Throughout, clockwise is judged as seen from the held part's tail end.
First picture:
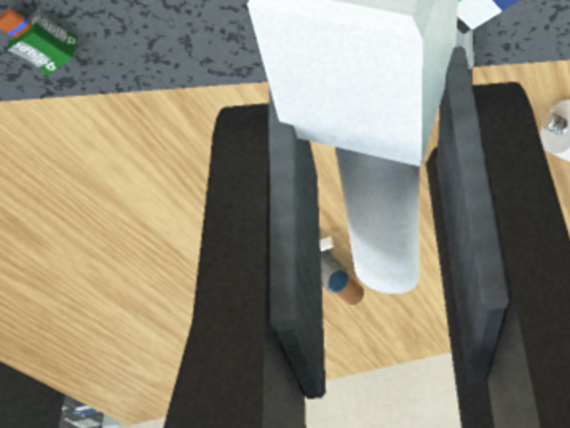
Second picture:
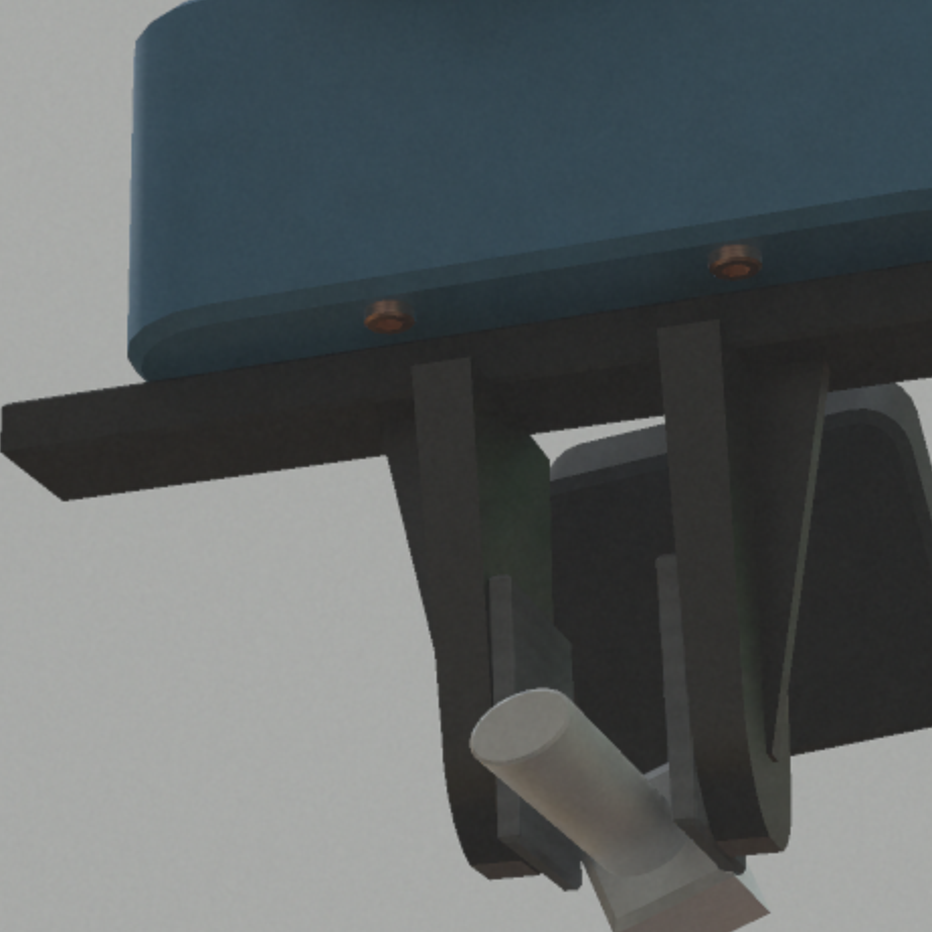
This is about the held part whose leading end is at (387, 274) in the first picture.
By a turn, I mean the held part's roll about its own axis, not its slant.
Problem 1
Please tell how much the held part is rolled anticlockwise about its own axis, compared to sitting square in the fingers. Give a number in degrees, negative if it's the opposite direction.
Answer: -20.9

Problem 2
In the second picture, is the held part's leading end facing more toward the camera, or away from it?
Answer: toward

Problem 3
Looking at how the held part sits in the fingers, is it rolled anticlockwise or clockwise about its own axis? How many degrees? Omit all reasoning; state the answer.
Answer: clockwise, 20.9 degrees
